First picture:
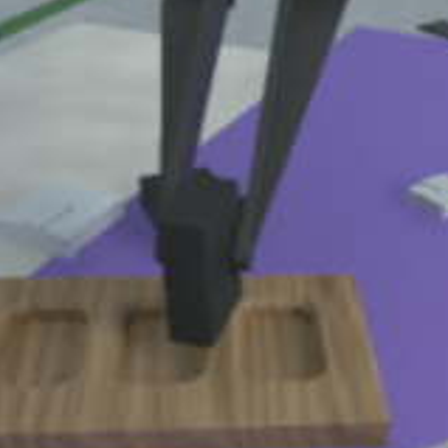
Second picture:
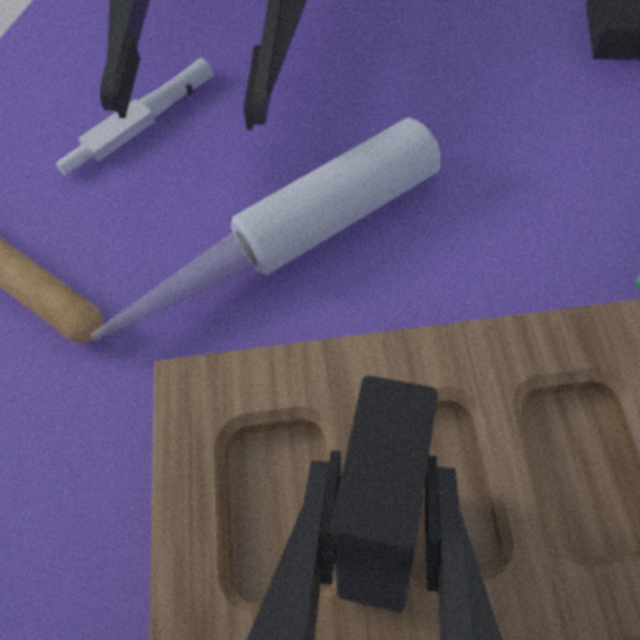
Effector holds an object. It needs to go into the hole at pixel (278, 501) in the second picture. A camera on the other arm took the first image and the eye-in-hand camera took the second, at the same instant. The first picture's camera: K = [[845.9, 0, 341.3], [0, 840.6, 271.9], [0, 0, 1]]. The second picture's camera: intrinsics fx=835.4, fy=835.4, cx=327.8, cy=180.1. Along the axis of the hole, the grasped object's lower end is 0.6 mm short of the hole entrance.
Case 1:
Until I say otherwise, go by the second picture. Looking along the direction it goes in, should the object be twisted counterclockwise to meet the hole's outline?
Yes.
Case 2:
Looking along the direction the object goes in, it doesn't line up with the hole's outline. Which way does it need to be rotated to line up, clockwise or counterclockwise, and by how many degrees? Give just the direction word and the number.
counterclockwise 18.9
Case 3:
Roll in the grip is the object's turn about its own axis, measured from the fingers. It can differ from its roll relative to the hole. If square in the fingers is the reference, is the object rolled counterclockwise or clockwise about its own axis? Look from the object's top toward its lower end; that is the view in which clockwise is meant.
Clockwise
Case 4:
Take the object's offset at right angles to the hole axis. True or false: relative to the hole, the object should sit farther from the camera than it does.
True
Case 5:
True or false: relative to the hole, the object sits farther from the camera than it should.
False
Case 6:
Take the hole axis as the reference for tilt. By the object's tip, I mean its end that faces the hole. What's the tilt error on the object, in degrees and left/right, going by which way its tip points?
1.6° left
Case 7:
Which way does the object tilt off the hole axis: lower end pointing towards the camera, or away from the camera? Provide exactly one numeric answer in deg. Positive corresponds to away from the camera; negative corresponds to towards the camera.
-1.6
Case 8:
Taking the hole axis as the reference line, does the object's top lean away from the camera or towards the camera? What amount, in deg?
Away, 1.6 degrees
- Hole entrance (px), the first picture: (278, 336)
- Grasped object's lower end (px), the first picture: (206, 317)
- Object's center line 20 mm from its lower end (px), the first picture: (202, 248)
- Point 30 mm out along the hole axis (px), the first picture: (281, 228)
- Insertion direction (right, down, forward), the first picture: [-0.07, 0.84, 0.53]
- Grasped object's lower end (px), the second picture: (382, 532)
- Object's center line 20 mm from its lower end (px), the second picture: (385, 489)
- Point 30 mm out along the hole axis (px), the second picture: (258, 436)
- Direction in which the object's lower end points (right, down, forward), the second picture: [0.03, 0.64, 0.76]
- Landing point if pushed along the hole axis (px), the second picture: (382, 533)
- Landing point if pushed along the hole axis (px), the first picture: (206, 319)
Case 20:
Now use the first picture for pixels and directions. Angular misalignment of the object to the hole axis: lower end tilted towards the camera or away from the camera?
Away
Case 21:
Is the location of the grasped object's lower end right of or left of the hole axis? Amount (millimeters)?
Left, 17.2 mm
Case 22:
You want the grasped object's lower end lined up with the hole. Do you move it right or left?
Right
